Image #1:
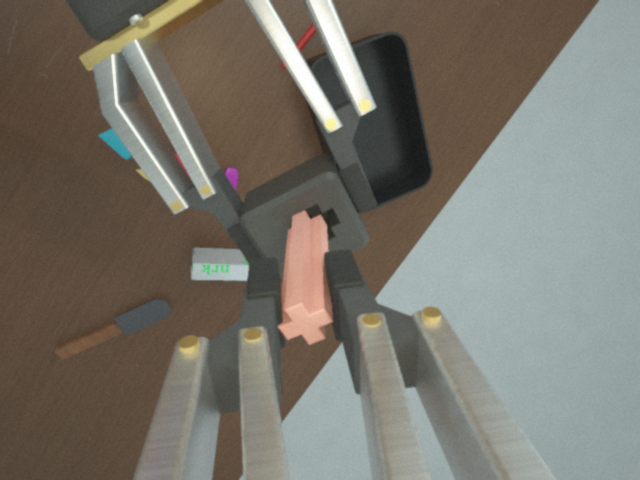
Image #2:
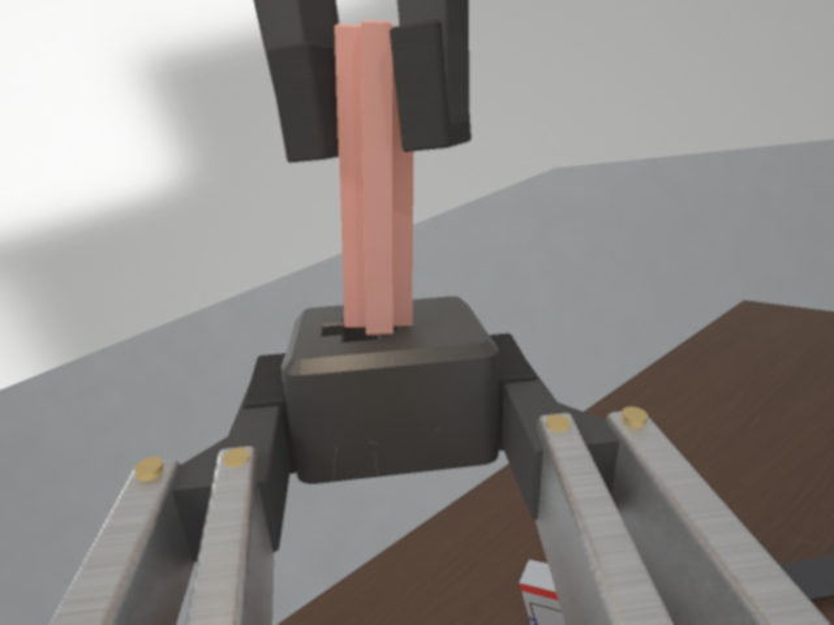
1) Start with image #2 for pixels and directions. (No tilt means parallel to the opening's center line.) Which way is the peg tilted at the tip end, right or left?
Left
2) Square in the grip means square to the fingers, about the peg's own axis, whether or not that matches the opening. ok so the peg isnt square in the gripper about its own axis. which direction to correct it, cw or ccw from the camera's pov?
cw
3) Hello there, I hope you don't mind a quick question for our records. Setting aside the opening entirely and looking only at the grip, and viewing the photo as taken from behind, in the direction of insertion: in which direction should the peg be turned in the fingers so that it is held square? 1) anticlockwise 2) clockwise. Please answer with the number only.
2
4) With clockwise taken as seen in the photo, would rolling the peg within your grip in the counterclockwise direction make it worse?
Yes
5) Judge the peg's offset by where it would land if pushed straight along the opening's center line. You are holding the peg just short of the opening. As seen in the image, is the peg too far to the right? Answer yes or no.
Yes
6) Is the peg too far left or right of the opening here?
right
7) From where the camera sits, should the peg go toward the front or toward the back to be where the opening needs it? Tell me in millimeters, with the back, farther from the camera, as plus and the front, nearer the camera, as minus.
+1.9 mm
